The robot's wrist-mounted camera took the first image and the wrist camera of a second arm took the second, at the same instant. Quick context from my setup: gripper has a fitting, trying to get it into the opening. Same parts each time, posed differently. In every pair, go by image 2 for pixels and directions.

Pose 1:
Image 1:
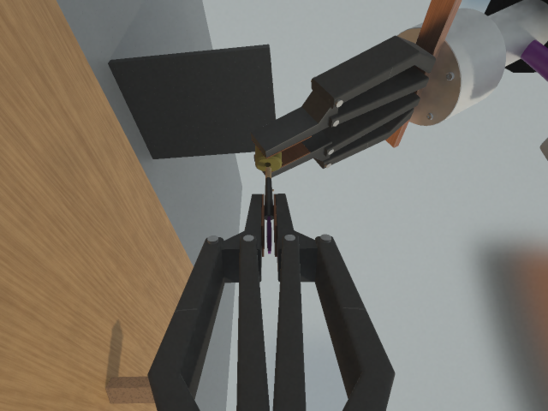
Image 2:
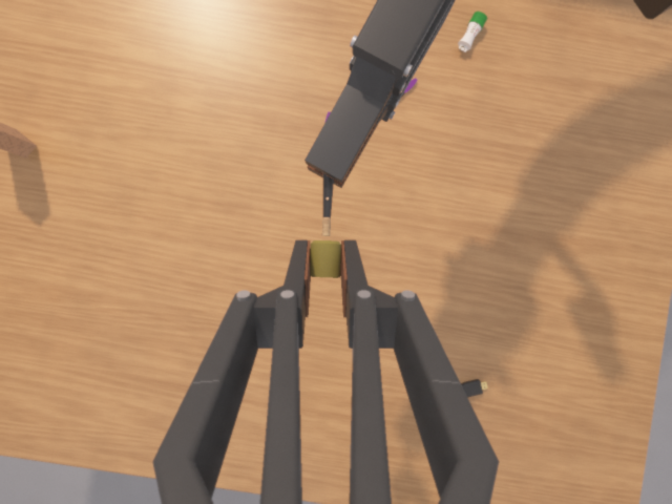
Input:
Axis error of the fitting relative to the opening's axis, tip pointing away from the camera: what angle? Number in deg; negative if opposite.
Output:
0
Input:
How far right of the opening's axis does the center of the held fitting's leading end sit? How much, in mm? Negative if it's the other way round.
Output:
-1
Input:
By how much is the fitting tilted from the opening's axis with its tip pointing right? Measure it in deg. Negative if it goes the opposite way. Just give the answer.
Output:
0
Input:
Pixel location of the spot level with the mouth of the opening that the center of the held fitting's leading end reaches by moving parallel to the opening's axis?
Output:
[325, 241]

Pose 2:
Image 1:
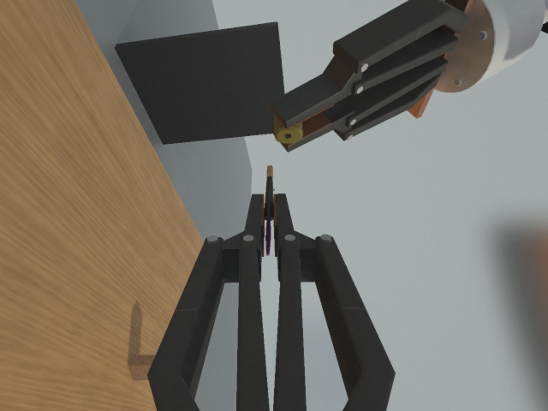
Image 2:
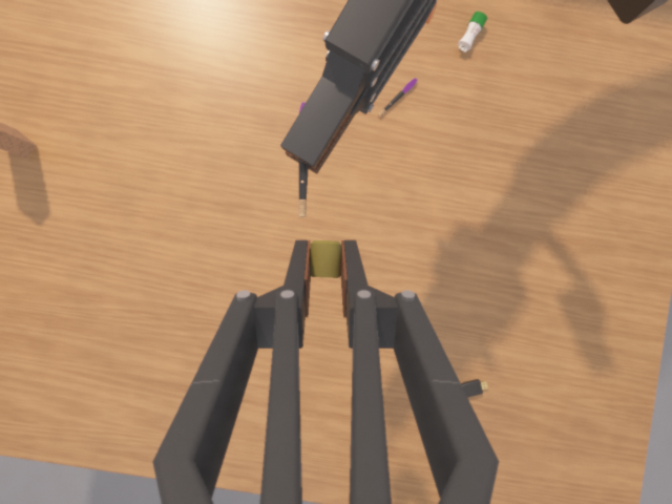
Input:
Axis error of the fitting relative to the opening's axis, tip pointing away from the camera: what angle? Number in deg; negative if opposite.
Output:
-2
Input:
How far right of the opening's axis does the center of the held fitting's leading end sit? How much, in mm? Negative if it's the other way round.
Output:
-12
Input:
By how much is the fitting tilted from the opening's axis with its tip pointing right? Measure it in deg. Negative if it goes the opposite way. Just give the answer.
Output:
1
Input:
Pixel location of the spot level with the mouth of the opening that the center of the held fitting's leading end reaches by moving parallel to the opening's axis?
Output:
[301, 241]

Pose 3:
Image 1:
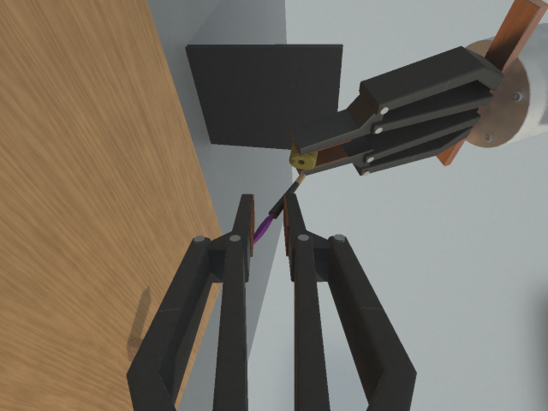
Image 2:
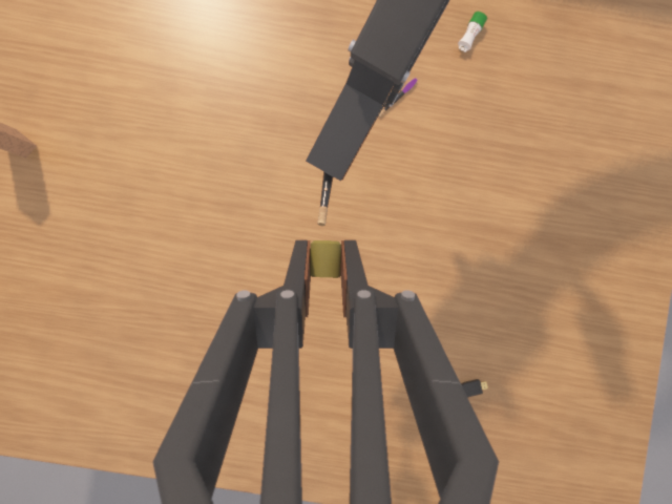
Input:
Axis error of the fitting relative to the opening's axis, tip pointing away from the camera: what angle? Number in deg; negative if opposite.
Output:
-19
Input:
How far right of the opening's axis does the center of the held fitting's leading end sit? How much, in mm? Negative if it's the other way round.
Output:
-3
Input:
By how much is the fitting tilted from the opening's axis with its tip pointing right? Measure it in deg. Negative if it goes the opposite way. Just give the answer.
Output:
-5
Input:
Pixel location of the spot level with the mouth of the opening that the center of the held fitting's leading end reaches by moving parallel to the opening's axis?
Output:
[320, 240]

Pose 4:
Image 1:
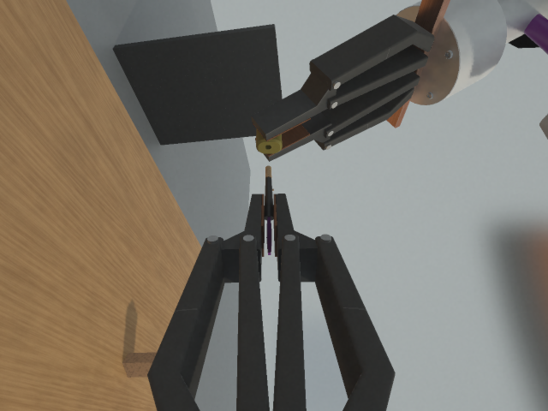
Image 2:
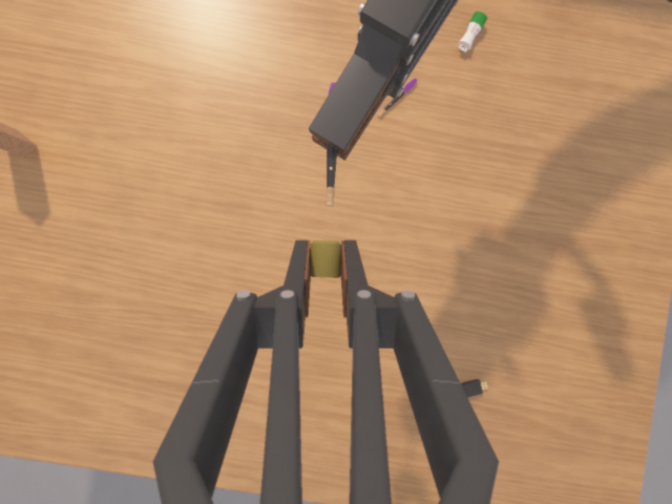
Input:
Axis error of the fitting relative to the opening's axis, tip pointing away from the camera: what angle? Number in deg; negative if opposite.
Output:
0
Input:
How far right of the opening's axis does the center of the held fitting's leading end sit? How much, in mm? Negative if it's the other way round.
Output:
0
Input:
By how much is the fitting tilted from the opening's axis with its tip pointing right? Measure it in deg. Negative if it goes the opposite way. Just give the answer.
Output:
0
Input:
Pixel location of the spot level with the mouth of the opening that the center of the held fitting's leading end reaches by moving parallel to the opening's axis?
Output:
[328, 241]

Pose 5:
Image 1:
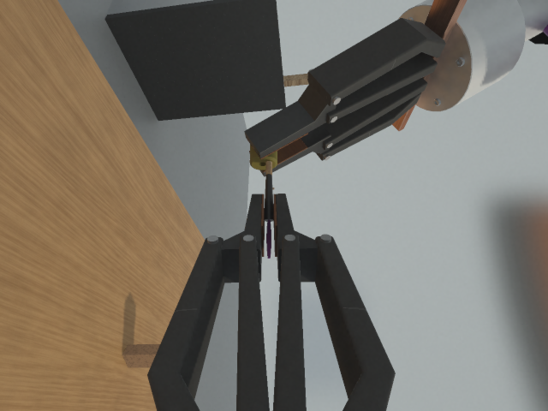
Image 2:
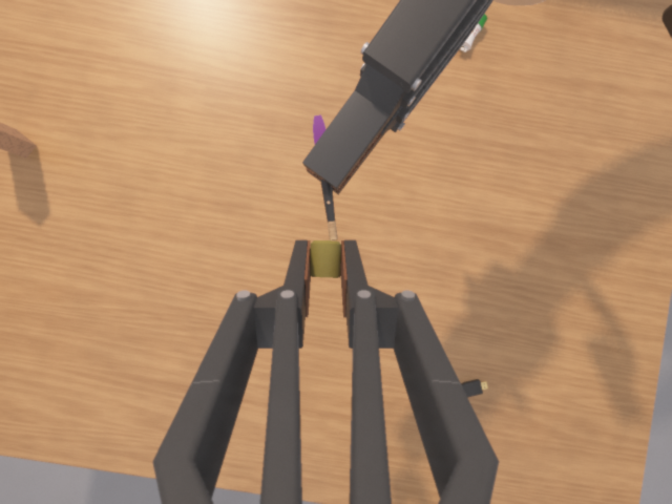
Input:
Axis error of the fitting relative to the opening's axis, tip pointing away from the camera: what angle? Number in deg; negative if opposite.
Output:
-1
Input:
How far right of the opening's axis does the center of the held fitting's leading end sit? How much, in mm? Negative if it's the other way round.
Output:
2
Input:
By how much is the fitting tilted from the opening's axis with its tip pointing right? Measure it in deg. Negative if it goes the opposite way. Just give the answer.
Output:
10
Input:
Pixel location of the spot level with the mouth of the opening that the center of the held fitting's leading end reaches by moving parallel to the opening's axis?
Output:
[333, 241]

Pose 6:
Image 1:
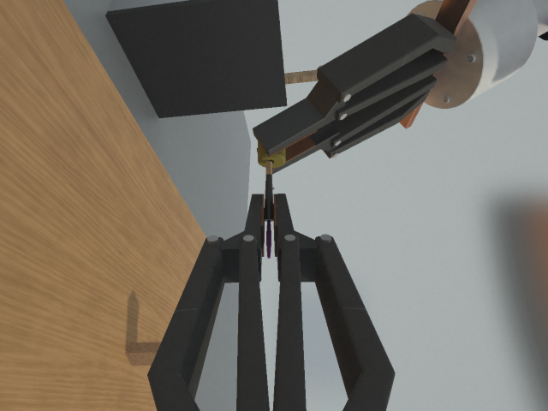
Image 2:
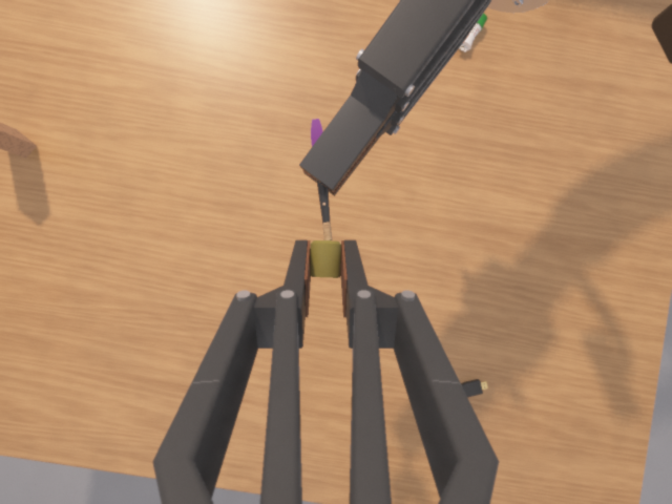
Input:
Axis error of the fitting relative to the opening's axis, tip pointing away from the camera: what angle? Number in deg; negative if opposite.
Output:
-1
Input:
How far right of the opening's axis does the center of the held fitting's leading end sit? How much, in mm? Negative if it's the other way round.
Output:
0
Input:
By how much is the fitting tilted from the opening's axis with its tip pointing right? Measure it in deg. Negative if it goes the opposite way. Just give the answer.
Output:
8
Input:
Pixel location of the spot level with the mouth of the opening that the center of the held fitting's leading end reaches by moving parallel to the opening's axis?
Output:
[328, 241]
